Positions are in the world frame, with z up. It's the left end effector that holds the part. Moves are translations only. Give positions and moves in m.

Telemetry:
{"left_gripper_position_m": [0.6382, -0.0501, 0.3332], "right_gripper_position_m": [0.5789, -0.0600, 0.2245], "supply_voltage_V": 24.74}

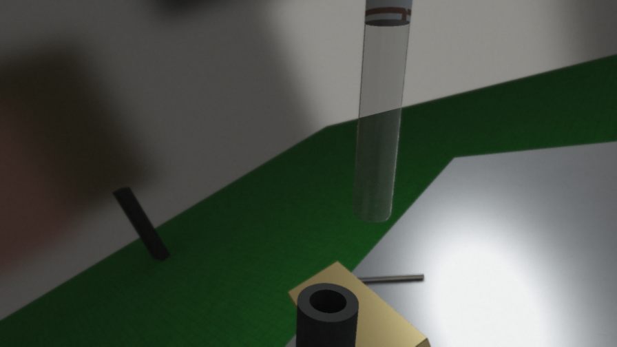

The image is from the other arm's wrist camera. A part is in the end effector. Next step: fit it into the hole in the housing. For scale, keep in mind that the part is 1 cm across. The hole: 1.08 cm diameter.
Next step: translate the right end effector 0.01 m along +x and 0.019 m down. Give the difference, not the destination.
[0.0100, 0.0000, -0.0190]
